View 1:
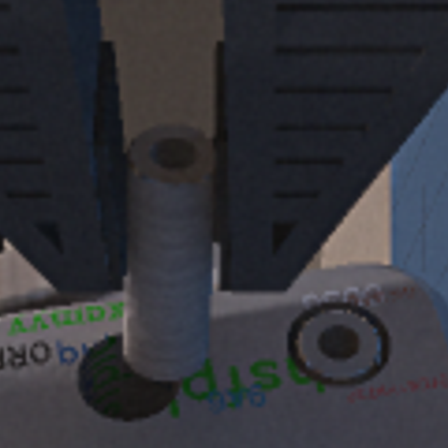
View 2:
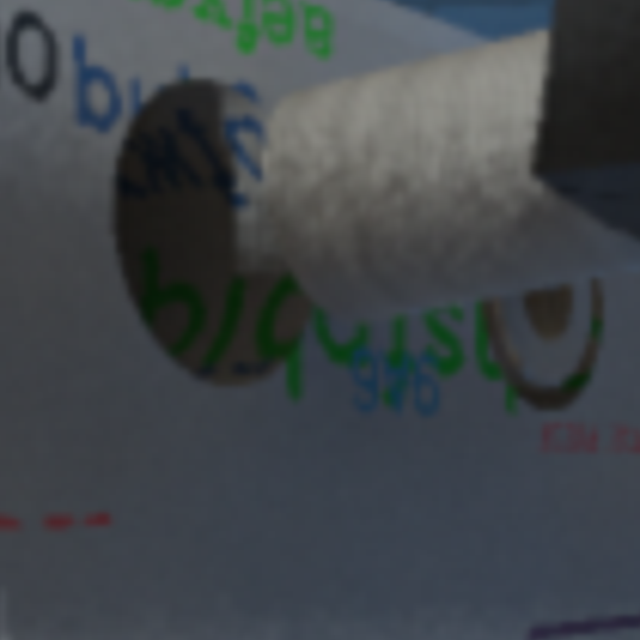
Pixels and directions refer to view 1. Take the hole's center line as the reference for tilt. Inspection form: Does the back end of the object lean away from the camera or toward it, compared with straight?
The back end leans 7° away from the camera.
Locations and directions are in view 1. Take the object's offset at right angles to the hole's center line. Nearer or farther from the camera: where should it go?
nearer
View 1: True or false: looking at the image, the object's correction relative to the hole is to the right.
False
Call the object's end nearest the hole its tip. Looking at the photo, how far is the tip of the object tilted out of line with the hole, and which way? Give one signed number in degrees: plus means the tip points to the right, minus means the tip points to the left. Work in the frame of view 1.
-3°
